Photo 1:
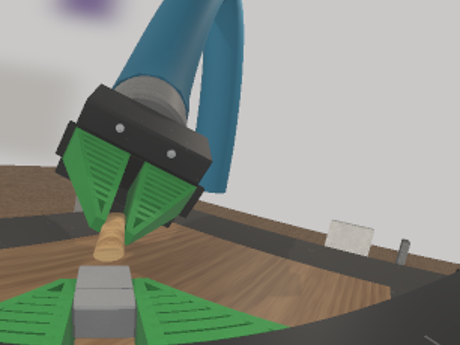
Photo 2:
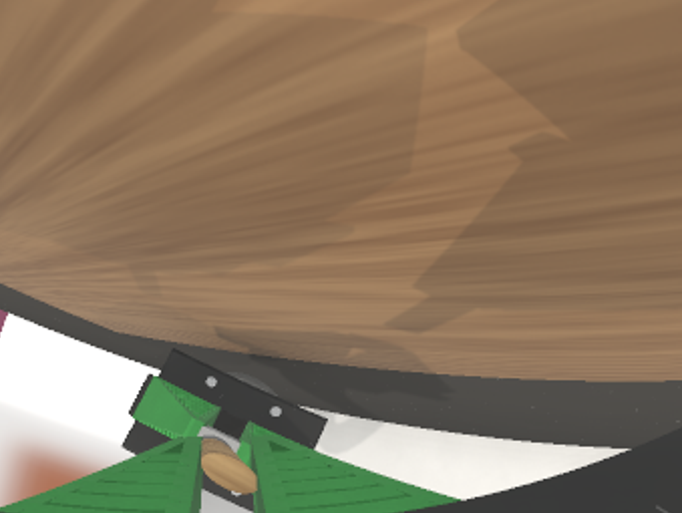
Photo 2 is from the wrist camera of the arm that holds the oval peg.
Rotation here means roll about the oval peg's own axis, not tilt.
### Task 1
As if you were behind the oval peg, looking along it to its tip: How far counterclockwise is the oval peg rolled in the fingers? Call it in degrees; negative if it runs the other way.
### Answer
-32
